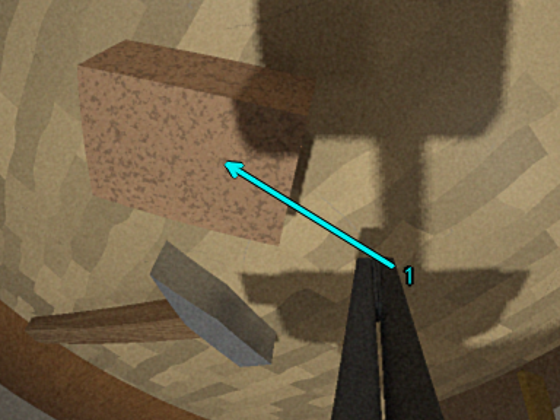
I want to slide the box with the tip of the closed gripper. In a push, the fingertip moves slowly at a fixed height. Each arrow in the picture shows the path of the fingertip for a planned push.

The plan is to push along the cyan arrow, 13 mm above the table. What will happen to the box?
It slides along with almost no turn.
